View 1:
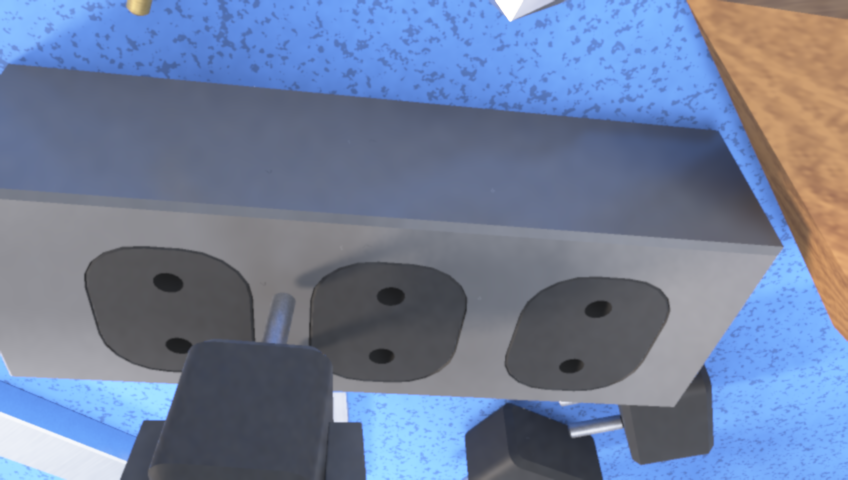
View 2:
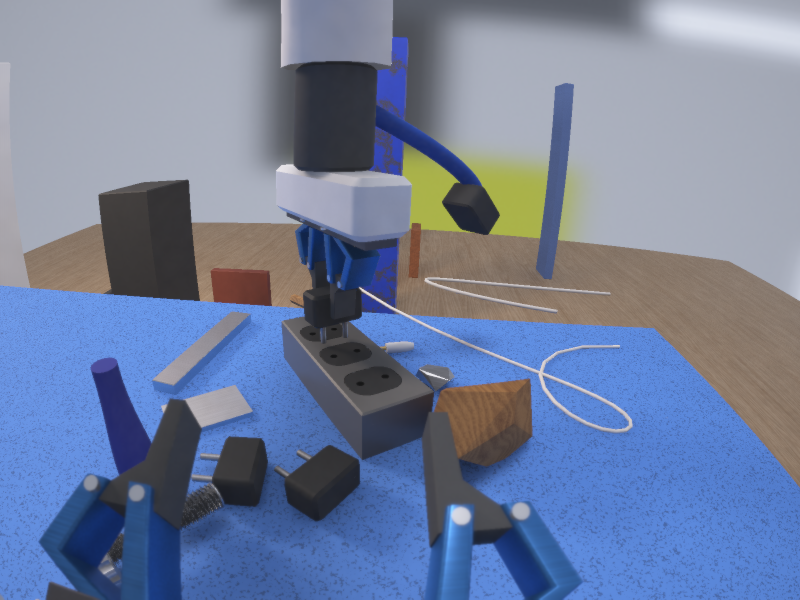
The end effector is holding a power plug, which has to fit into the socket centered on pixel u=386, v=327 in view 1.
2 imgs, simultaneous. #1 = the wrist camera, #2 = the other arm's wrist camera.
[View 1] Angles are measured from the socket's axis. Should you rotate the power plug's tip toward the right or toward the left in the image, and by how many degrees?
Toward the left, 4°
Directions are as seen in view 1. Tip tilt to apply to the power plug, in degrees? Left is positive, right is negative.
+4°
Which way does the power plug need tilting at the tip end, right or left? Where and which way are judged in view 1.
Left
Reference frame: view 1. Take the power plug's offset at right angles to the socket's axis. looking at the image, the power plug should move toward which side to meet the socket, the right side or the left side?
the right side
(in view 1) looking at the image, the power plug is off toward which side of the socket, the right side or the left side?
the left side
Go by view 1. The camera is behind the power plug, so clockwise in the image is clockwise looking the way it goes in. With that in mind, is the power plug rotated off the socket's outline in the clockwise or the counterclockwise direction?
It's rotated off in the counterclockwise direction.
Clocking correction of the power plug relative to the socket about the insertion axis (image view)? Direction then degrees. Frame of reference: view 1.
CW 3 deg
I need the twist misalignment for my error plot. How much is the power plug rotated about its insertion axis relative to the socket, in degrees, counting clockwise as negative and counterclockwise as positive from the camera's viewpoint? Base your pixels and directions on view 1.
3°
